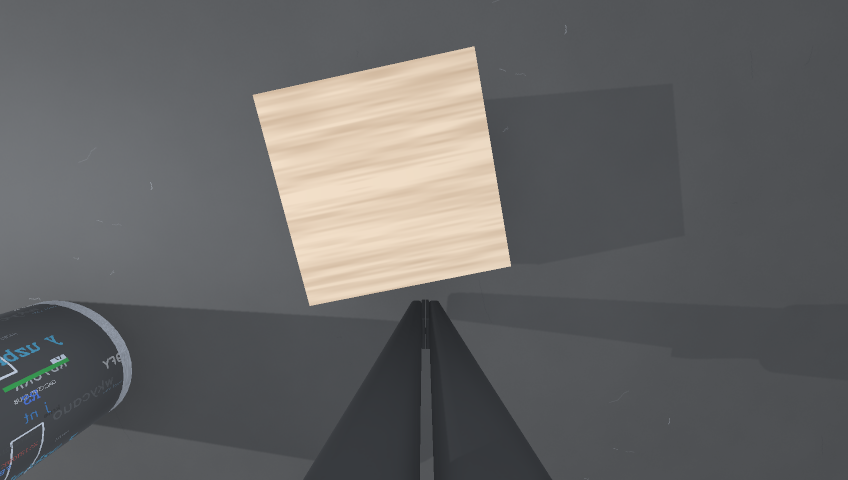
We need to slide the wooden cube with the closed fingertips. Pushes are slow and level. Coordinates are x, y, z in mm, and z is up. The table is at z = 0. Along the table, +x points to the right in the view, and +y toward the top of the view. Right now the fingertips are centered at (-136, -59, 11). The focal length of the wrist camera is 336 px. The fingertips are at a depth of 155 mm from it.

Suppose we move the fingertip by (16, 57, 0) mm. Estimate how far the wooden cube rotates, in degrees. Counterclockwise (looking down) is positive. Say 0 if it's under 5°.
26
